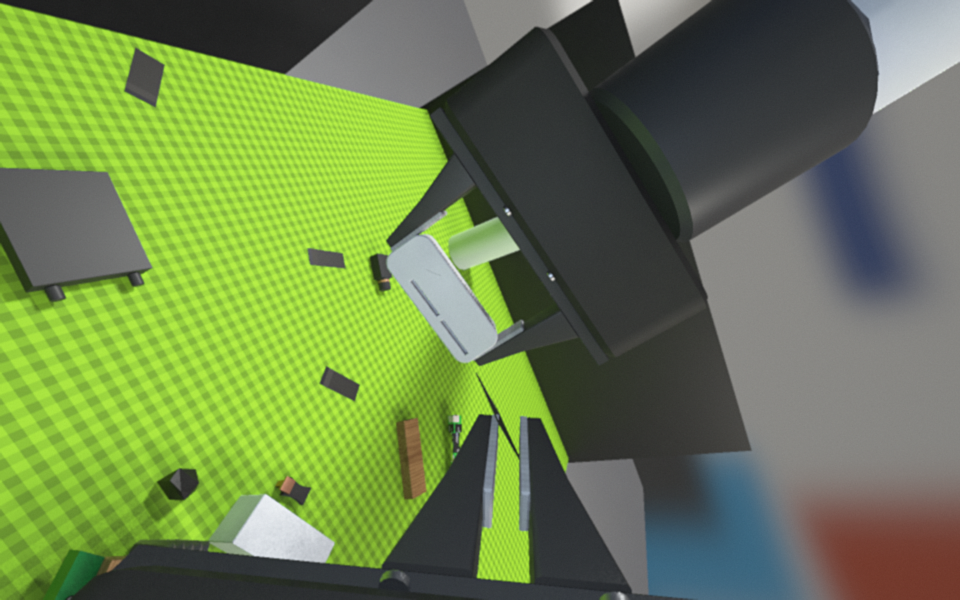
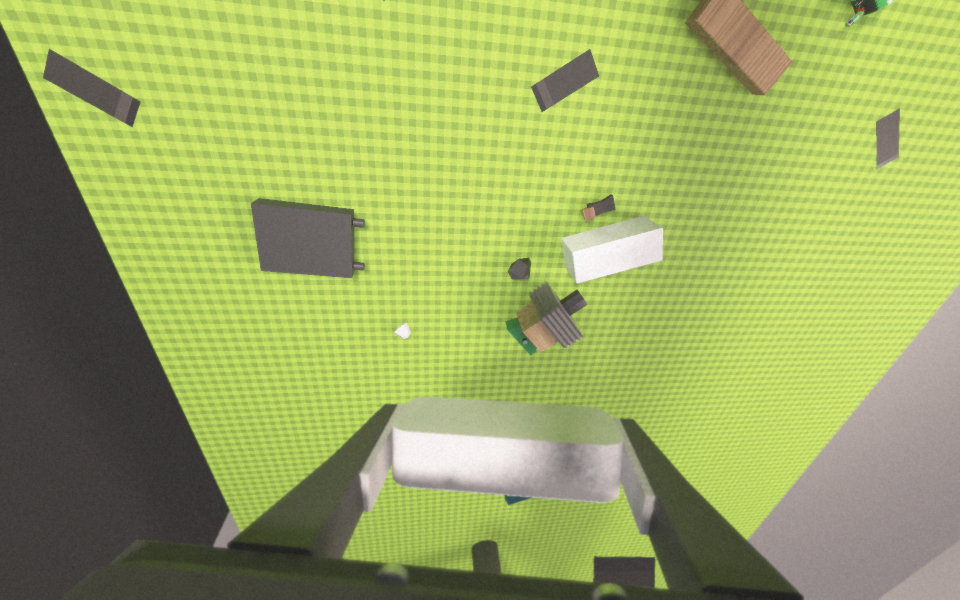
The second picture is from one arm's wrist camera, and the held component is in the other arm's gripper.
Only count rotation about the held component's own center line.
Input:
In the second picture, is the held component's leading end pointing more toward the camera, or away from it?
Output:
Toward
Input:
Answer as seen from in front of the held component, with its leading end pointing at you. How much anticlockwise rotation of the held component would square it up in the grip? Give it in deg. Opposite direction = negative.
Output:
30
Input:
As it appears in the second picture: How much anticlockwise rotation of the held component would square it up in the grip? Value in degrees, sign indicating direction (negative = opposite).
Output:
30
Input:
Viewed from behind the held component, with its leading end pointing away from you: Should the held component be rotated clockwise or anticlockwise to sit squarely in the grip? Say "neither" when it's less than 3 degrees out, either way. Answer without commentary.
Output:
Clockwise
